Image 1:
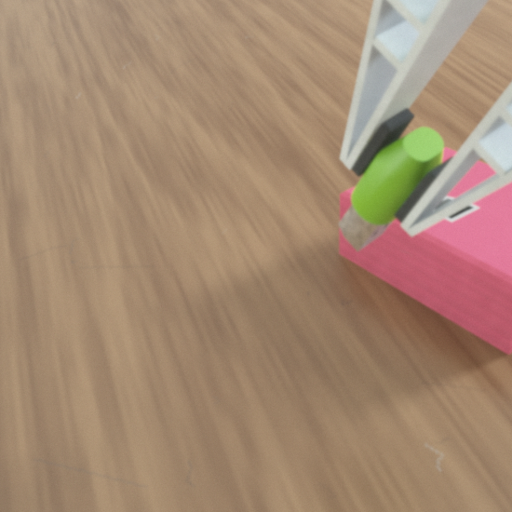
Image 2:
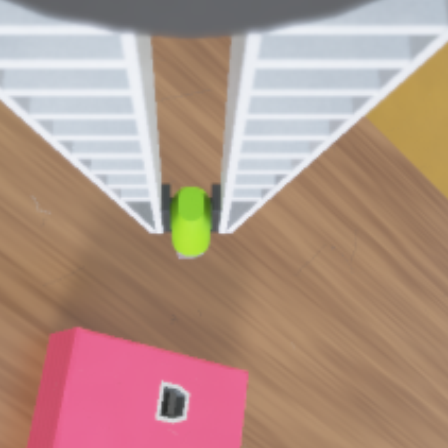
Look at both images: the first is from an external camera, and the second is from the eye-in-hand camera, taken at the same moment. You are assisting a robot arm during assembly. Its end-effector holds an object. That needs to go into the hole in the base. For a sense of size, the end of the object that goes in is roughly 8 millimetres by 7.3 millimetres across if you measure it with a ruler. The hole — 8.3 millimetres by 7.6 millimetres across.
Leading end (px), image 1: [358, 231]
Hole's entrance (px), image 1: [451, 207]
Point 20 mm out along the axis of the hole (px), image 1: [458, 134]
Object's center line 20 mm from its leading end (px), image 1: [398, 176]
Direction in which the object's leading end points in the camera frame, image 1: [-0.28, 0.44, 0.85]
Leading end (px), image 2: [191, 245]
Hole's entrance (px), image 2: [173, 403]
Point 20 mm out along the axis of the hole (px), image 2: [212, 401]
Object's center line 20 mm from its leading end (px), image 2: [191, 219]
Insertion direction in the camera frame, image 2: [-0.54, 0.21, 0.82]
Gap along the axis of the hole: 14.4 mm
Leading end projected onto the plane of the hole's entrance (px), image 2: [165, 254]
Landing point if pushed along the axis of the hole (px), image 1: [356, 287]
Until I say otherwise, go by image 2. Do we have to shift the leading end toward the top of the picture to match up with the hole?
No
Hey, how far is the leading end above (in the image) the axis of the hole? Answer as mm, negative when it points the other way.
+42.4
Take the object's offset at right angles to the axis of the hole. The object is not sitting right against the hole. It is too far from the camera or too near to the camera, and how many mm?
Too far from the camera, by 7.2 mm.
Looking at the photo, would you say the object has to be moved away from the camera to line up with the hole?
No
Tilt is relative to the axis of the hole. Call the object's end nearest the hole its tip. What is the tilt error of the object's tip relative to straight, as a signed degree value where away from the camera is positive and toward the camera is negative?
+31°
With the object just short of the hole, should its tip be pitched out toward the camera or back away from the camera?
Out toward the camera
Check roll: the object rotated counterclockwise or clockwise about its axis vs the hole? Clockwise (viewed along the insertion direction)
Counterclockwise
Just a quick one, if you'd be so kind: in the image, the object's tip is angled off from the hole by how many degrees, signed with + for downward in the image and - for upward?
+13°
